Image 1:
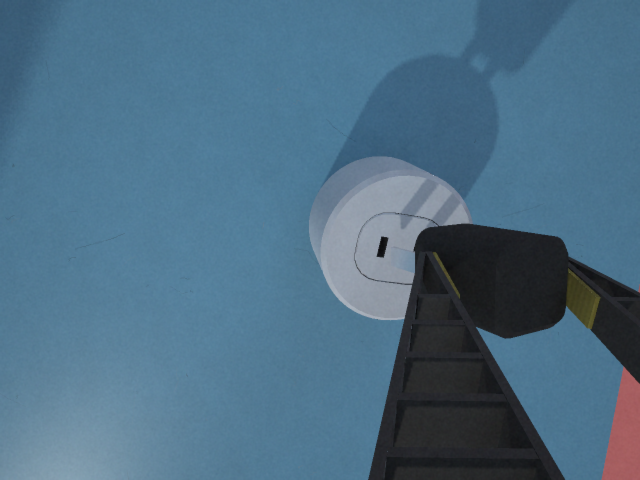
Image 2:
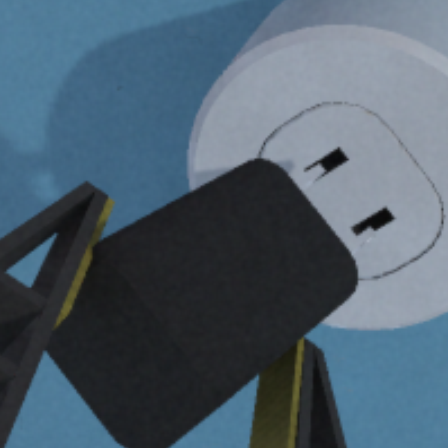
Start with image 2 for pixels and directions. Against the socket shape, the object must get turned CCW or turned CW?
CW
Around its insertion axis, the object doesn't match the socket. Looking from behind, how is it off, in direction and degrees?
Counter-clockwise by 10°
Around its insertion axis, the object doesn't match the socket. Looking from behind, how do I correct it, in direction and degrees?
Clockwise by 10°
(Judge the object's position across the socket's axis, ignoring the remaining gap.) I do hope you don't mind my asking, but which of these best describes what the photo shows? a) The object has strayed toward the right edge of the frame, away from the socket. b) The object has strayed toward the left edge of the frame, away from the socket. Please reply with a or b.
b
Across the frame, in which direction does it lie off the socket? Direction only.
left
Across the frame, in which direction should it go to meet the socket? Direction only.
right
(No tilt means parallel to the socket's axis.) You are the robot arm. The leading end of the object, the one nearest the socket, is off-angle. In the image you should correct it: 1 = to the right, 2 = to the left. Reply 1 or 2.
2
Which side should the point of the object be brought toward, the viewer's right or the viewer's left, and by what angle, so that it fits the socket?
The viewer's left, 19°
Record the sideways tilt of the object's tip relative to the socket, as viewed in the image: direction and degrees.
Right, 19°
